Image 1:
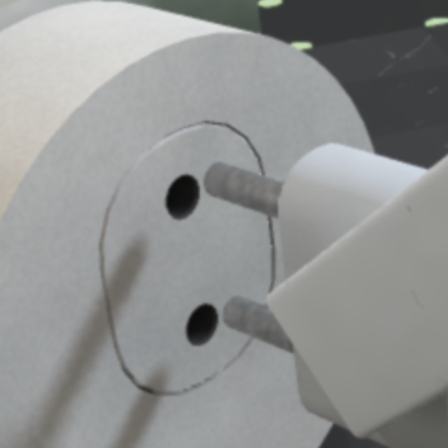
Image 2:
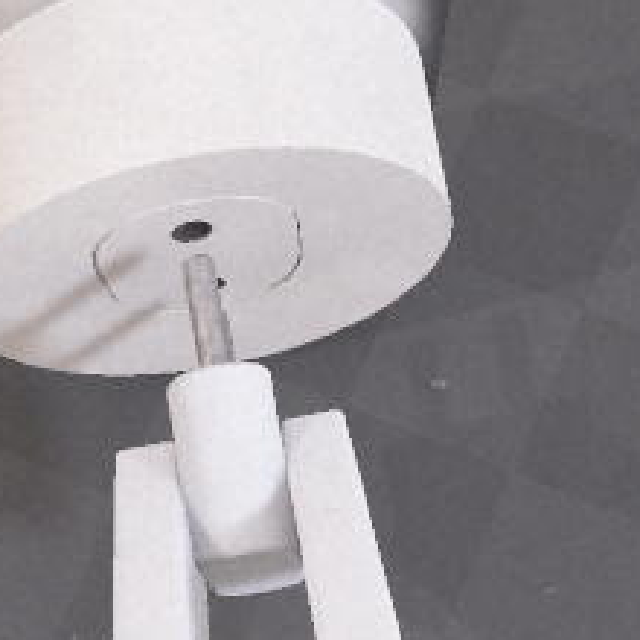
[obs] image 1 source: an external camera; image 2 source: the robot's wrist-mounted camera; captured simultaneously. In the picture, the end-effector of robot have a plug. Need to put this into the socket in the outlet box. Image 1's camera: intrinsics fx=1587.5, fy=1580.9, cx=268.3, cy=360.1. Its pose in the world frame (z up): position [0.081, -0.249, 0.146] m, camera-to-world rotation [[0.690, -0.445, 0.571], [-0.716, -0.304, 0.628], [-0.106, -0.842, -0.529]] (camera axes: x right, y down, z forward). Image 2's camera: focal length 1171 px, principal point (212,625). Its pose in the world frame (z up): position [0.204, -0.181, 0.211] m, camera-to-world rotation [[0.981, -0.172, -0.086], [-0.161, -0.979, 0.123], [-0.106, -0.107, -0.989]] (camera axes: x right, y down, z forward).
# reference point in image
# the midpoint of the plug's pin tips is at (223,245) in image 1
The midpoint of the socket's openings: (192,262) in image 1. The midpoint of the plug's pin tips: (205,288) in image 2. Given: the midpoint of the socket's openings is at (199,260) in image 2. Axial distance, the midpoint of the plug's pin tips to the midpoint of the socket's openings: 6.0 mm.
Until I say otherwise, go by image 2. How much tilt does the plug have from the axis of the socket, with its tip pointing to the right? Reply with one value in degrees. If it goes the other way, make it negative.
0

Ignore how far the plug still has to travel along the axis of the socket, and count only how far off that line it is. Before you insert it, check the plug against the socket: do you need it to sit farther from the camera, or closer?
Farther

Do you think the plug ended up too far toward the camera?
Yes

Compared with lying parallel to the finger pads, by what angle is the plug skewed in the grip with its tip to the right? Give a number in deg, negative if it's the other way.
0
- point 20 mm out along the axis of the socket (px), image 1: (305,305)
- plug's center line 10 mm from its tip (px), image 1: (280,266)
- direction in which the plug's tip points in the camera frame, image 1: [-0.72, -0.30, 0.63]
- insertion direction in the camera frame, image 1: [-0.72, -0.30, 0.63]
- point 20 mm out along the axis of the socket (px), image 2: (222,392)
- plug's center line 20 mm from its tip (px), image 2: (228,424)
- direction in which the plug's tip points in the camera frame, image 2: [-0.16, -0.98, 0.12]
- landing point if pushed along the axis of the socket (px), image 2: (198,248)
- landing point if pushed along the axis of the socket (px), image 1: (190,233)

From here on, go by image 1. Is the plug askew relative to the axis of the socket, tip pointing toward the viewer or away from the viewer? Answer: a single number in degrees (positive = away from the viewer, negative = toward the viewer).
0

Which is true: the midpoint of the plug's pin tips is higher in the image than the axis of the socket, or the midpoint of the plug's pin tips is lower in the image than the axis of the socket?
higher

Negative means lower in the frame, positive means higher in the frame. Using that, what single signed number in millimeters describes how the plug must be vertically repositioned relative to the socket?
-3 mm
